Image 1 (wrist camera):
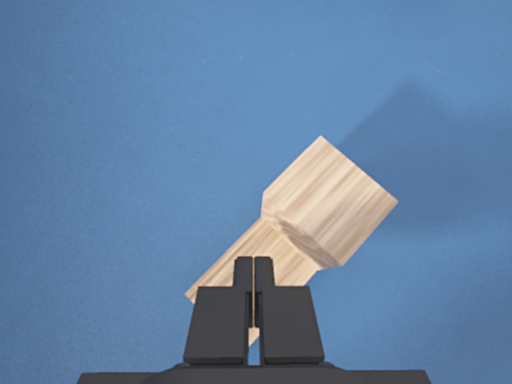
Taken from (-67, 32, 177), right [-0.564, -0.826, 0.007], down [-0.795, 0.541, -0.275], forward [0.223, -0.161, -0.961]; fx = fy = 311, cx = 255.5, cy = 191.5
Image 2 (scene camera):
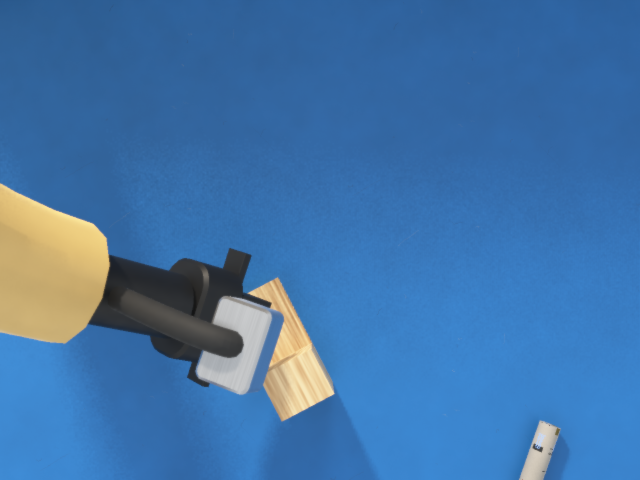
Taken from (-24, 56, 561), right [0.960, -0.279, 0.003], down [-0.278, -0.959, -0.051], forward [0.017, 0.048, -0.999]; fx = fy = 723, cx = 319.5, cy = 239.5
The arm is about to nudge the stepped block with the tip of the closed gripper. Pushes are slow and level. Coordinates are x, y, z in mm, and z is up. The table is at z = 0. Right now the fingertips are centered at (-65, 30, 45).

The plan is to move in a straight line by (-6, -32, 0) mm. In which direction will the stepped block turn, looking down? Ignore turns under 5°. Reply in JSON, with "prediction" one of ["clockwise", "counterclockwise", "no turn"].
{"prediction": "counterclockwise"}
